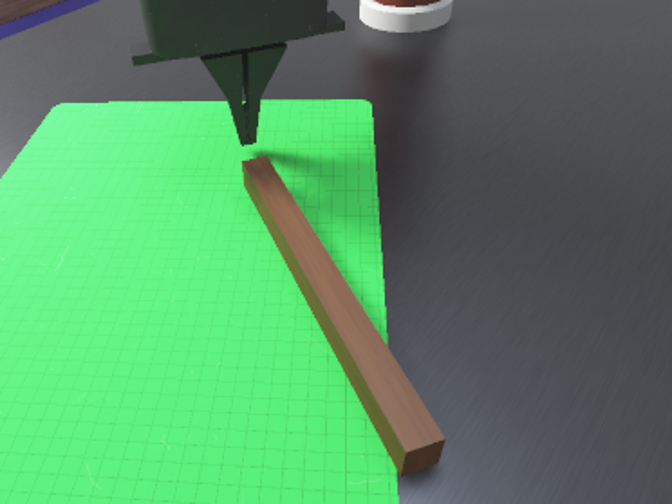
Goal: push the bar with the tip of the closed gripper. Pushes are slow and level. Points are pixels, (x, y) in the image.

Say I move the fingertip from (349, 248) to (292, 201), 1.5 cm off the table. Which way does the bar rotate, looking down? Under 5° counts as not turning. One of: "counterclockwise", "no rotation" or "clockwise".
no rotation
